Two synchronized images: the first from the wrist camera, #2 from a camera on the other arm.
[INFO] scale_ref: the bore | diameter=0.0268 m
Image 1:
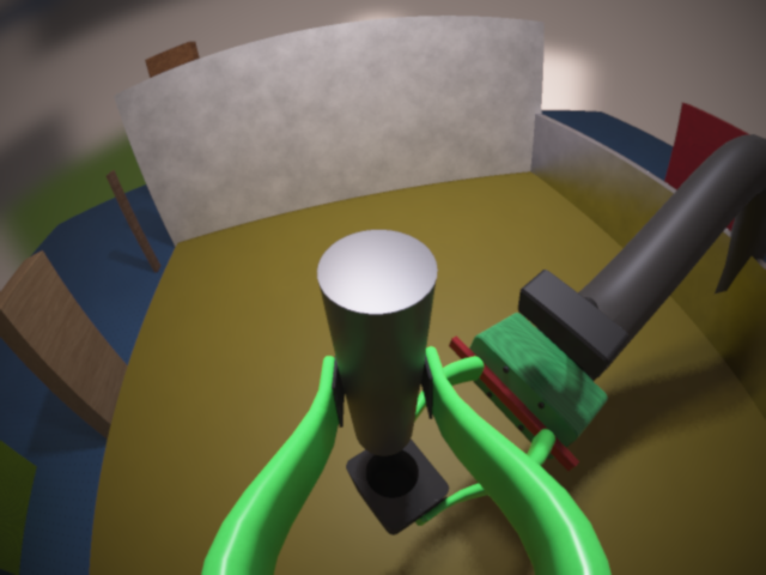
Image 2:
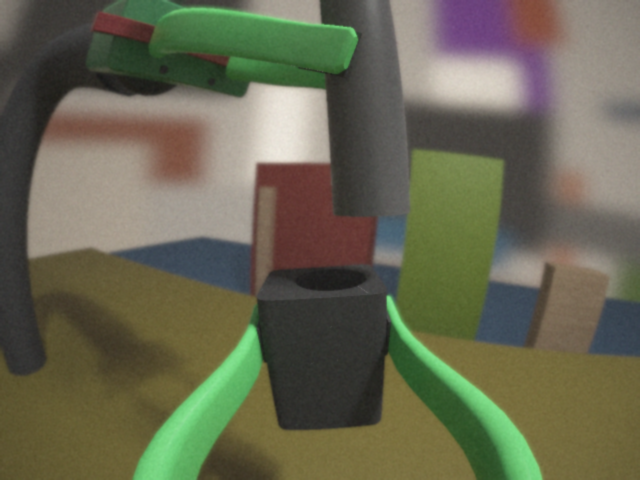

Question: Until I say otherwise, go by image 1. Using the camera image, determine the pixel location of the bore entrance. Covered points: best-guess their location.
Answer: (392, 472)
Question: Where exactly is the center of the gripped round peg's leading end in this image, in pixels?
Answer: (383, 428)
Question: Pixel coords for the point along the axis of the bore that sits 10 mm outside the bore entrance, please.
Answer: (392, 468)
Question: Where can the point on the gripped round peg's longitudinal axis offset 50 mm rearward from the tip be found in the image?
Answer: (381, 376)
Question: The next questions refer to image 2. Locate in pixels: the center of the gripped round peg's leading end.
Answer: (371, 212)
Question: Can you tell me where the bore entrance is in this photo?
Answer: (330, 278)
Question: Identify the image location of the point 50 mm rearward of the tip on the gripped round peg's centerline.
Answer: (362, 72)
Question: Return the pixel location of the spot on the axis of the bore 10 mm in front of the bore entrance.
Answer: (329, 252)
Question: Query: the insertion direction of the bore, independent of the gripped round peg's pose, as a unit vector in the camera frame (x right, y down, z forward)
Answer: [0.06, 0.98, 0.21]
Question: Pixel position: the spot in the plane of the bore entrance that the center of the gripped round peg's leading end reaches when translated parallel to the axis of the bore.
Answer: (373, 280)
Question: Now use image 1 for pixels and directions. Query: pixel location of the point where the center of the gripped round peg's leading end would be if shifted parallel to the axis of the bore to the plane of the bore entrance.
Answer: (384, 444)
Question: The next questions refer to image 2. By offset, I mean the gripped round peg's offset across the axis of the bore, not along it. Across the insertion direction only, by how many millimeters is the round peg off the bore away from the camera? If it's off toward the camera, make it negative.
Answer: -4.1 mm
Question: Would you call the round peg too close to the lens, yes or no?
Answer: Yes
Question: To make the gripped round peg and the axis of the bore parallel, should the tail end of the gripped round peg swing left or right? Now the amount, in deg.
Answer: 0 degrees
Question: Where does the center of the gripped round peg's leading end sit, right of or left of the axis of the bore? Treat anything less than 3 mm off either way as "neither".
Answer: Right
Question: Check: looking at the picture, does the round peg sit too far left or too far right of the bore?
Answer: Too far right
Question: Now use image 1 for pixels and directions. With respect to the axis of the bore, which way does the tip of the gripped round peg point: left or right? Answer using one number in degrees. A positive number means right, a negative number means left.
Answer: 0
